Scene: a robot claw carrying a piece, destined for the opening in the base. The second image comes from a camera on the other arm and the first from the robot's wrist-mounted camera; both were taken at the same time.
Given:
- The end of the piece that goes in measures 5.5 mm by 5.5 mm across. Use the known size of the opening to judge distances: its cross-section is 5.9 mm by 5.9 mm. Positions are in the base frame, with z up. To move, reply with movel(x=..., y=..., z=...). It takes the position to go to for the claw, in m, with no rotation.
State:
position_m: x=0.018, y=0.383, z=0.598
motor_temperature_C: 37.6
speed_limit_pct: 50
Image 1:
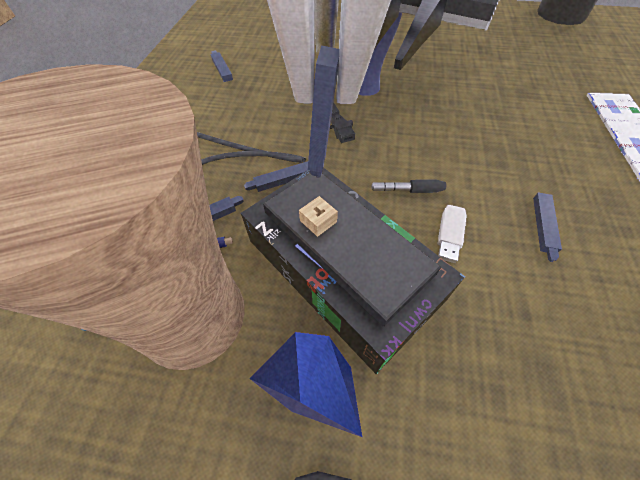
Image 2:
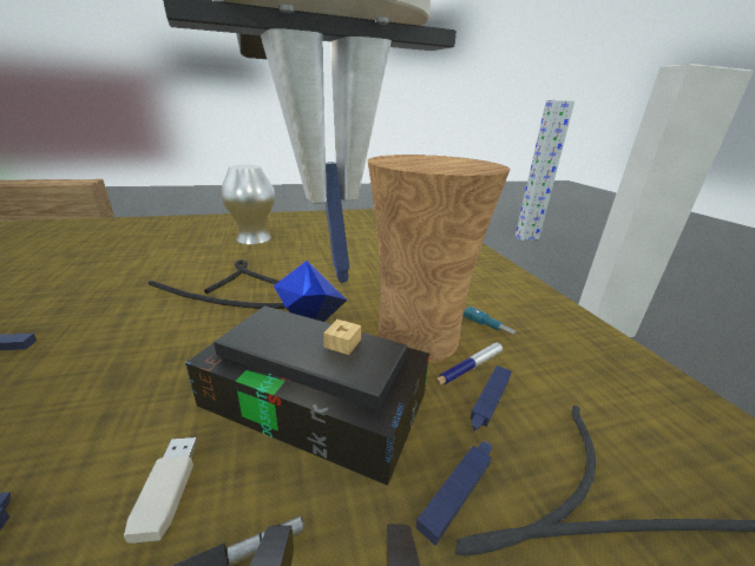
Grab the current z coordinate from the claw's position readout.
0.598

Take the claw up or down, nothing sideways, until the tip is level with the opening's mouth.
movel(x=0.018, y=0.383, z=0.570)
